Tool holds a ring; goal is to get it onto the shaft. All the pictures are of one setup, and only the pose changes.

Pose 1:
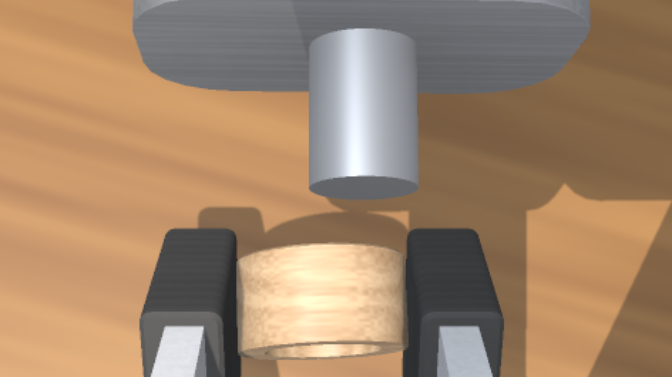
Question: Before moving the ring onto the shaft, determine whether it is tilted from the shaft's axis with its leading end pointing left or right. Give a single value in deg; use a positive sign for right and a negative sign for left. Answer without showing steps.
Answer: -2

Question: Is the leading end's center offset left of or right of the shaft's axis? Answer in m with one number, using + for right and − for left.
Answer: -0.0056

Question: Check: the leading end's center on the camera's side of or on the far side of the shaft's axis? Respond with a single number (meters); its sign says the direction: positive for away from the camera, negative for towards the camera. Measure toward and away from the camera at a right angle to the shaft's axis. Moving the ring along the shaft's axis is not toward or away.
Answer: -0.0006

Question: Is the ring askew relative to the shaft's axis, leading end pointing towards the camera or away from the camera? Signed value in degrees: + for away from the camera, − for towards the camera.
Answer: 2
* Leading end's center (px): (319, 259)

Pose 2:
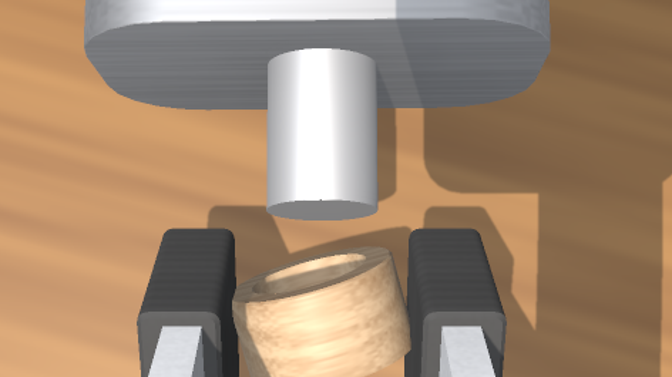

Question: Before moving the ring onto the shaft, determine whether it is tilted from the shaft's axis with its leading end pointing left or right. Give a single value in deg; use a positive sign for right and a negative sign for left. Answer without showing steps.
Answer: -15

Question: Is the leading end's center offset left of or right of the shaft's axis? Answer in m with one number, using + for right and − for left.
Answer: -0.0016

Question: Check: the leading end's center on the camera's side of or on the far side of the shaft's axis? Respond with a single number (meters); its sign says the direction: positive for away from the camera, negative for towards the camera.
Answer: -0.0003

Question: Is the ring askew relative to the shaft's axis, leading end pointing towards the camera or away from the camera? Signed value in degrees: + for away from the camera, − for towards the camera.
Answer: -20
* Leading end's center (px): (308, 273)

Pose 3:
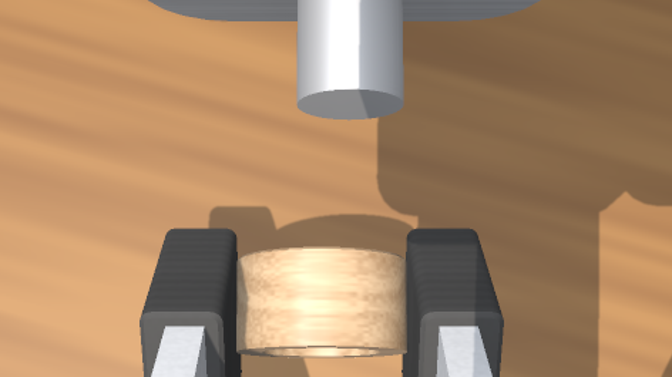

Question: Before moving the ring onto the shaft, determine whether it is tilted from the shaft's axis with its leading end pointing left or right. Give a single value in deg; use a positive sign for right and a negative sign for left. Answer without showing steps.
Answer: 0

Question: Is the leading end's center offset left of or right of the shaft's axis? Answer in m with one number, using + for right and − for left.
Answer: -0.0037

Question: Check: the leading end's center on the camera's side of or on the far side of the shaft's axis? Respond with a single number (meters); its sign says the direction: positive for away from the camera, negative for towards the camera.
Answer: -0.0026

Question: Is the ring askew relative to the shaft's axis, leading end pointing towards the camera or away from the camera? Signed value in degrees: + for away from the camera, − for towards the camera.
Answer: 0
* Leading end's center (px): (321, 260)

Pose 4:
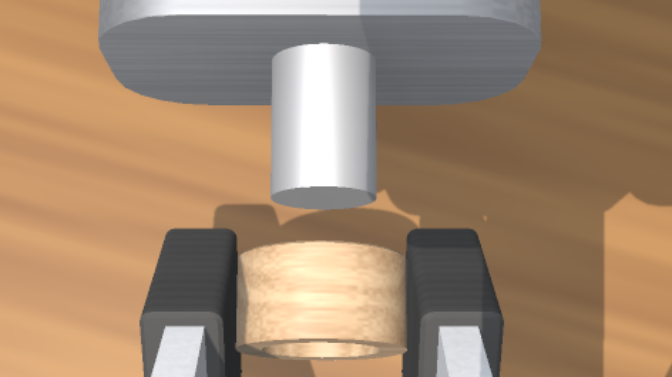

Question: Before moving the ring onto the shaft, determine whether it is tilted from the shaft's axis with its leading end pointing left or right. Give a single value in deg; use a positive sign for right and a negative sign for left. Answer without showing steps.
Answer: 0

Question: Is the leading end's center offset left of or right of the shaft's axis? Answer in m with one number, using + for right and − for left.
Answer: -0.0002

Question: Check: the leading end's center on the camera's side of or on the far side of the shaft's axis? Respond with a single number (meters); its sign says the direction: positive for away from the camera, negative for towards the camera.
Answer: -0.0049

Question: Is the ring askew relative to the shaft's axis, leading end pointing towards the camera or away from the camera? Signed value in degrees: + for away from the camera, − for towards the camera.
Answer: 2
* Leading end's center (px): (322, 258)

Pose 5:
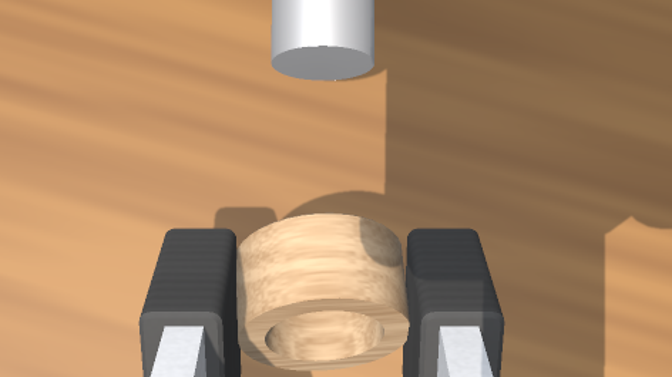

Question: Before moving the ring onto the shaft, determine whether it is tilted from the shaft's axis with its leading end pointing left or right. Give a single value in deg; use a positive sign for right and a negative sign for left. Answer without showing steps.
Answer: -4

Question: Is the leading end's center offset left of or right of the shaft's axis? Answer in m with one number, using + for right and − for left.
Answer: -0.0006

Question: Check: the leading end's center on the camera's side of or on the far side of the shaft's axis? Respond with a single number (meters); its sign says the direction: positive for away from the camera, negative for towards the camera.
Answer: -0.0040

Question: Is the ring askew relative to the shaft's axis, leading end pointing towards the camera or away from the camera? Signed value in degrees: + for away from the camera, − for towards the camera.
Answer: 19
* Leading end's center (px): (318, 254)
